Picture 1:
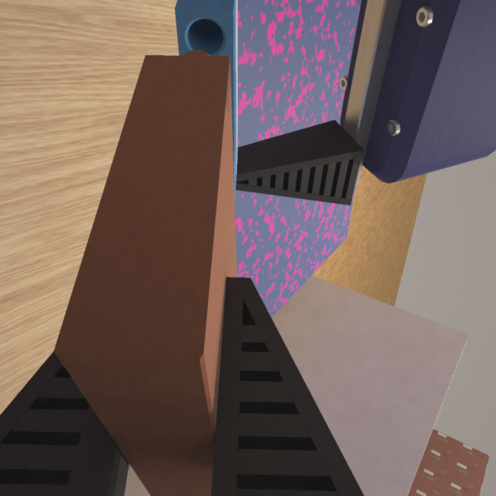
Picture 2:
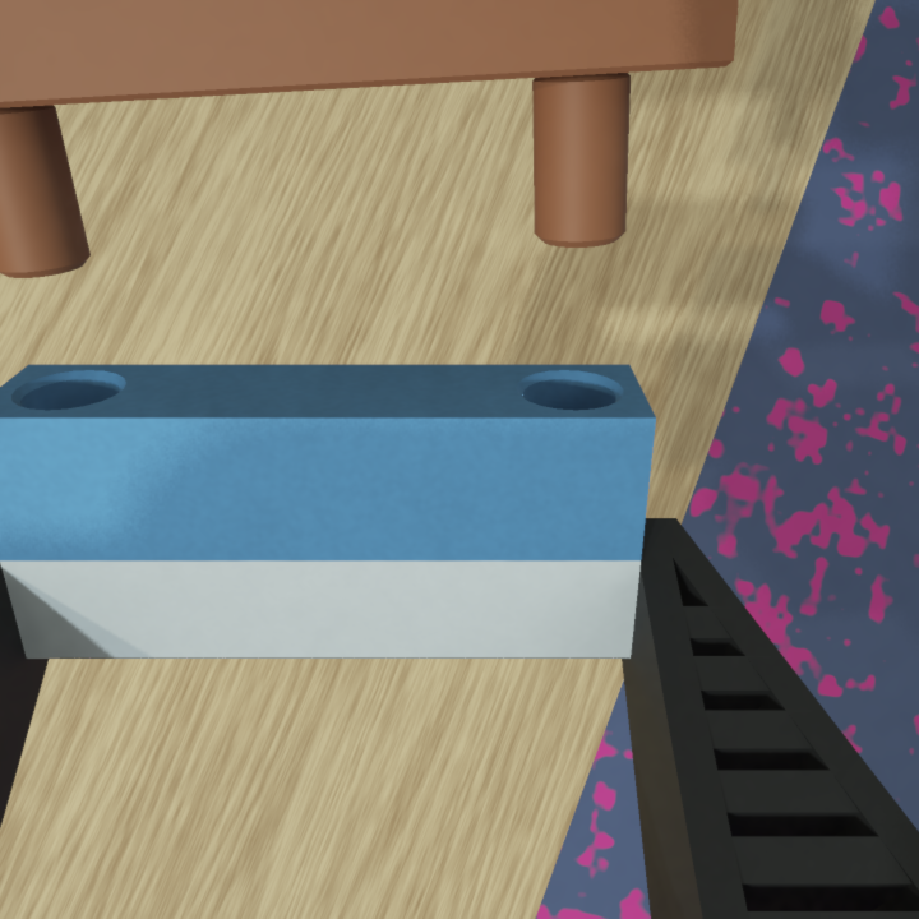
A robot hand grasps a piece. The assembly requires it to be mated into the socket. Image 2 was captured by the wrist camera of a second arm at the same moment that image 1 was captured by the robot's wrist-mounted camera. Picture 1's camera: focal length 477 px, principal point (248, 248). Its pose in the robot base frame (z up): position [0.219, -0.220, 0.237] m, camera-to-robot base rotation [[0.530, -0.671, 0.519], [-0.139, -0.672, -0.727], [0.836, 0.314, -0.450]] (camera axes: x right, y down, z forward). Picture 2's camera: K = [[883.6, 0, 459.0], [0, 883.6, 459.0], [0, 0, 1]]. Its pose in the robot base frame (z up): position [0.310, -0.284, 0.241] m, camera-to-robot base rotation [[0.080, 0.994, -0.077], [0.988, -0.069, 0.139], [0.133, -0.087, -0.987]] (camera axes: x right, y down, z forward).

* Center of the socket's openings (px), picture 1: (209, 123)
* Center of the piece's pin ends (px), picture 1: (205, 149)
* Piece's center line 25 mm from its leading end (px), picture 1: (196, 228)
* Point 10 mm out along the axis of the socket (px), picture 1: (206, 146)
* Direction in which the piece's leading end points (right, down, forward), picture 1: [0.02, -0.77, 0.64]
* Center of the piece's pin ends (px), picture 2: (311, 253)
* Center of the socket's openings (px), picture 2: (319, 389)
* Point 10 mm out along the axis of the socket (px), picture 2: (311, 273)
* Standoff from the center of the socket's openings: 11.6 mm
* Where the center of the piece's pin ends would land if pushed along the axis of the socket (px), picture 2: (321, 389)
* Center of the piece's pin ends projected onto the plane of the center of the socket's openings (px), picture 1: (209, 122)
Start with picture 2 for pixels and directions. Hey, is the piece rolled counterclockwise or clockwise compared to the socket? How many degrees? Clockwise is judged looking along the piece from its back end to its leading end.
1° counterclockwise
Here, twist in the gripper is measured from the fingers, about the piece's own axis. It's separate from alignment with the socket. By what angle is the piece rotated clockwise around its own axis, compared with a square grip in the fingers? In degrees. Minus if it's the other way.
0
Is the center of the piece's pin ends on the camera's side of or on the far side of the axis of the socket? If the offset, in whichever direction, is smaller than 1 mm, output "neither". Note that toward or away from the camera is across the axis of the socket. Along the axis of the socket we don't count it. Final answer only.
neither
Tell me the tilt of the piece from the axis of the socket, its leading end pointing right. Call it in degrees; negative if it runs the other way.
3
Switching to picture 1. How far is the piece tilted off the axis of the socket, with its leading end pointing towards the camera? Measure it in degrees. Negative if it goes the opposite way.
3
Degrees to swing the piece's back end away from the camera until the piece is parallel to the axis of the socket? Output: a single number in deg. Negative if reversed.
-3
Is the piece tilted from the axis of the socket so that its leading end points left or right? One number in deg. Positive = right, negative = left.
-1
